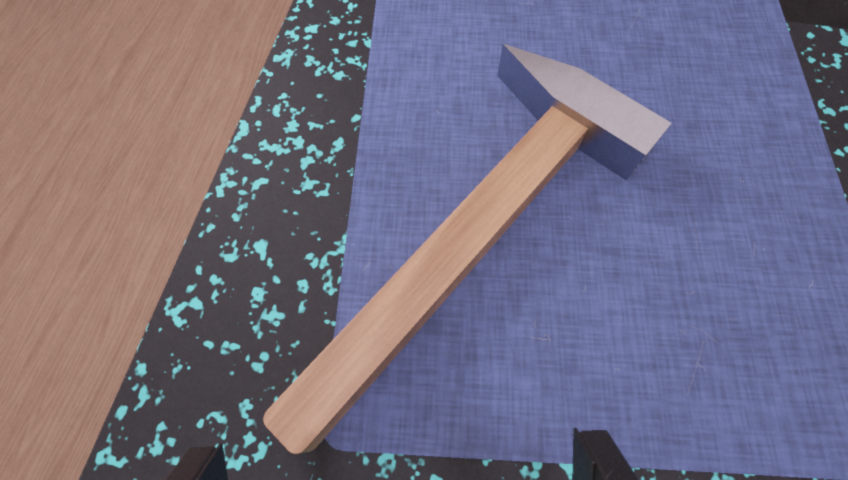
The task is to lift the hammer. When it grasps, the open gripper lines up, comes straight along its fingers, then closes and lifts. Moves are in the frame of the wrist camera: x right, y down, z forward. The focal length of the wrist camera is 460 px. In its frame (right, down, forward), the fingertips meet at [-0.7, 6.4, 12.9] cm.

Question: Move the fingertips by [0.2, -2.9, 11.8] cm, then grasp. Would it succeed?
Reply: No
